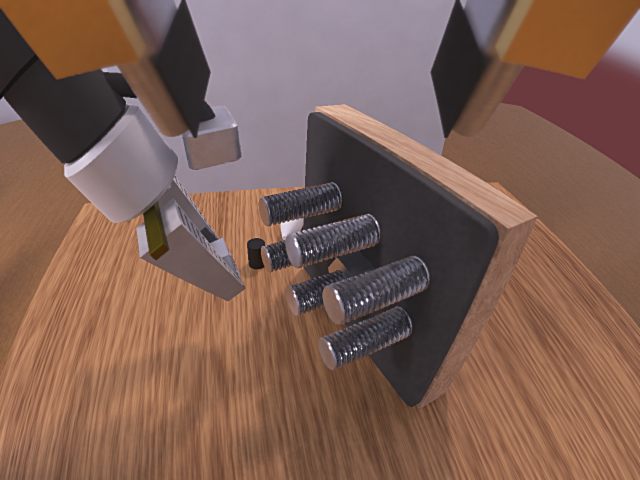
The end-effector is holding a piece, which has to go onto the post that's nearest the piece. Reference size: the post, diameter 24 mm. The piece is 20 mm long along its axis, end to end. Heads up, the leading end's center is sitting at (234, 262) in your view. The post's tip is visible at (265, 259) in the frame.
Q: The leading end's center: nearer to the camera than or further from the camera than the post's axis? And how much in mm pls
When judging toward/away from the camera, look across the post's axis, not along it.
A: Can't tell exactly from this view: somewhere between 11.0 mm nearer and 3.0 mm further. A closer look or another angle would help.
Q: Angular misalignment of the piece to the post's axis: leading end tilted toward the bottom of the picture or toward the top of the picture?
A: Up
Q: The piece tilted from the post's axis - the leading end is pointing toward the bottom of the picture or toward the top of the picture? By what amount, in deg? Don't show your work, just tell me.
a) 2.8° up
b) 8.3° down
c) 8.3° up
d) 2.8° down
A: c
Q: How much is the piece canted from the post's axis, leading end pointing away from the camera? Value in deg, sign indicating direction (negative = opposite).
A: -12.7
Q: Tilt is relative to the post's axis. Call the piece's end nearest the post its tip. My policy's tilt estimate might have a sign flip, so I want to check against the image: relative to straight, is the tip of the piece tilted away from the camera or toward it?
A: The tip is tilted toward the camera.
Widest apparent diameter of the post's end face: 26 px
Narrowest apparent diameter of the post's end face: 7 px
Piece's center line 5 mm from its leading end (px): (228, 265)
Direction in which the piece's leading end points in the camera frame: [0.90, -0.39, 0.20]
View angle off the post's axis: 75.2°
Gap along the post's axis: 27.1 mm
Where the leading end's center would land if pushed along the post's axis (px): (265, 254)
